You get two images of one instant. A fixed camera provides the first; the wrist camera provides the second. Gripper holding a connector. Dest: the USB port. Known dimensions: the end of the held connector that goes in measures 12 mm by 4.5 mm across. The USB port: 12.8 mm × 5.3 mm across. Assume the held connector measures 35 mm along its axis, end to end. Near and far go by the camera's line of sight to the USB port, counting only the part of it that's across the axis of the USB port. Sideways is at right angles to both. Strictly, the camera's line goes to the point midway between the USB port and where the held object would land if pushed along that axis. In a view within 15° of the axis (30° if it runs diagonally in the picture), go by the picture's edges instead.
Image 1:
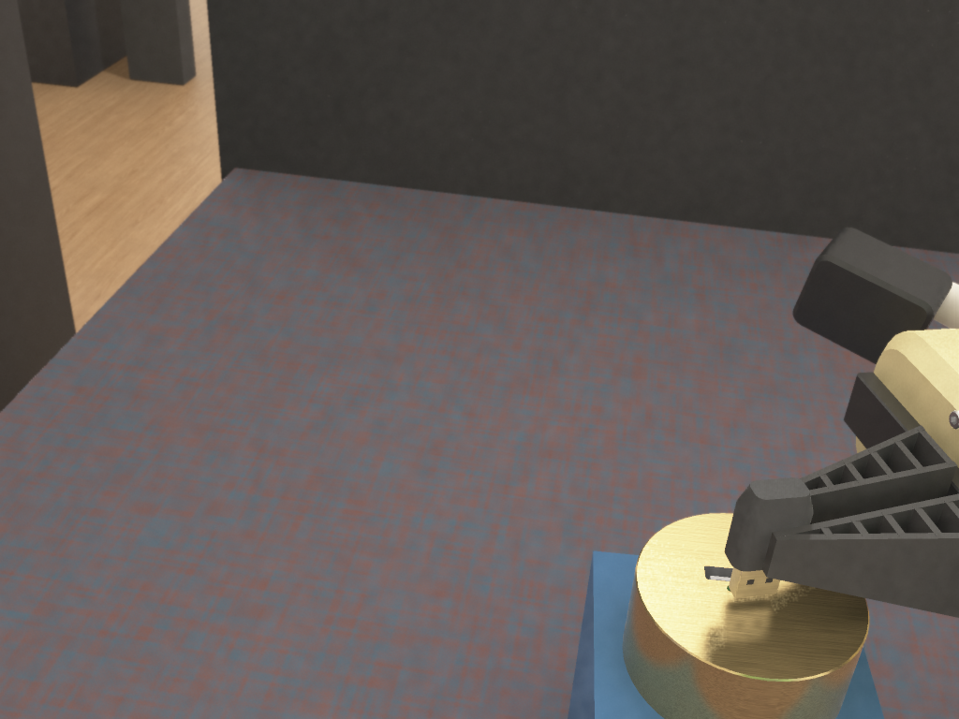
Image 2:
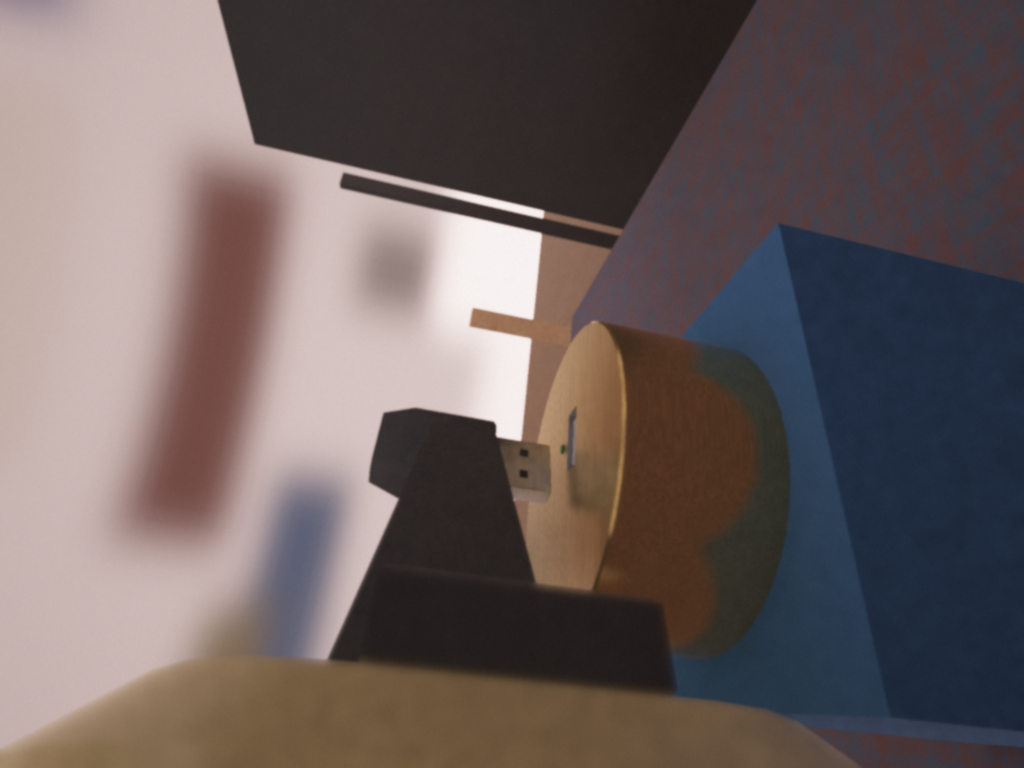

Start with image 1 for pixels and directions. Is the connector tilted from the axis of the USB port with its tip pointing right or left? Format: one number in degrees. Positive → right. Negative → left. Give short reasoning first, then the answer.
Tip at [752, 590]
30 mm back along its center line: [775, 504]
If it were straight, that would be at [775, 504]
The difference has a component of 0.0 px left
At about 4.18 px/mm, that's 0.0 / 4.18 = 0.0 mm
Its back end leans asin(0.0 / 30) = 0° that way
Answer: 0
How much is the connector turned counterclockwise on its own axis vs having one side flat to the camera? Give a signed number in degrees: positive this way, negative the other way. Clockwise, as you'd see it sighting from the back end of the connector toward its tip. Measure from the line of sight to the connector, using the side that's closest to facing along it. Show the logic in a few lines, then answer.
Across its tip, its midline runs from [731, 592] to [773, 588]
Square to the camera, that would run from [729, 583] to [774, 597]
So it's rolled about 33° counterclockwise
Answer: 33
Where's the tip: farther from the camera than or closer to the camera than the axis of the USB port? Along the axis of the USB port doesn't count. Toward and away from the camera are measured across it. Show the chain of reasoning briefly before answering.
Image 1: tip at [752, 590], USB port at [728, 574]
Image 2: tip at [548, 474], USB port at [571, 438]
Let g be the gap along the axis, d the offset away from image 1's camera, and s the offset to the right in image 1
s ≈ 7.1 mm
In image 1 it looks -2.3 mm out along the axis: 0.75 g + 0.67 d - 0.01 s = -2.3
In image 2 it looks 3.6 mm out along the axis: 0.96 g - 0.26 d - 0.04 s = 3.6
Solving: g = 2.4 mm, d = -6.0 mm
Answer: Closer
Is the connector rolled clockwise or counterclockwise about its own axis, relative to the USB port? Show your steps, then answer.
Across its tip, its midline runs from [731, 592] to [773, 588]
Matched to the USB port, that would run from [729, 588] to [774, 592]
So it's rolled about 15° counterclockwise
Answer: Counterclockwise
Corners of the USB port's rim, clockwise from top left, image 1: [703, 565], [750, 570], [753, 583], [705, 579]
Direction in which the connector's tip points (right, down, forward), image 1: [-0.05, 0.84, 0.54]
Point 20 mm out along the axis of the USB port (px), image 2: [472, 421]
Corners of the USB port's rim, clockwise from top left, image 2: [576, 404], [574, 463], [566, 473], [568, 416]
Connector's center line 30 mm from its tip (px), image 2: [402, 450]
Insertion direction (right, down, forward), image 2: [0.97, 0.18, 0.14]
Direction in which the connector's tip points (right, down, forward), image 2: [0.97, 0.18, 0.14]
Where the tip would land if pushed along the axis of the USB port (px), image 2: [559, 475]
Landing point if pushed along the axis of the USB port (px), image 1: [750, 597]
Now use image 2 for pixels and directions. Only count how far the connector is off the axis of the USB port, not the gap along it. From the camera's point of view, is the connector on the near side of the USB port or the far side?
The far side.
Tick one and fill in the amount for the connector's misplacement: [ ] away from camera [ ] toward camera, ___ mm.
Away from camera, 5.1 mm
